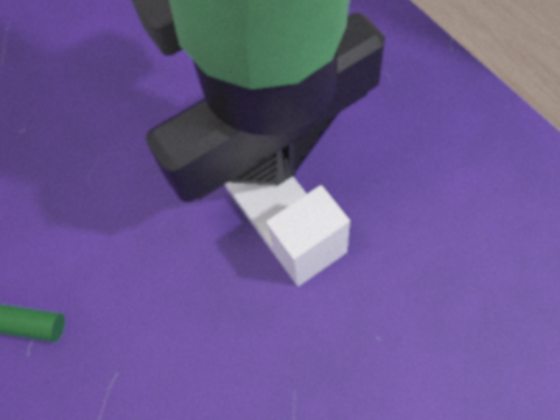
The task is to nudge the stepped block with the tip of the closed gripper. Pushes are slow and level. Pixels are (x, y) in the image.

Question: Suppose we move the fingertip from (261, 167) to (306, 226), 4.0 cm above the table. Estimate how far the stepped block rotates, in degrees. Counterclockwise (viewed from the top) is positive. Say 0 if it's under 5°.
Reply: 0
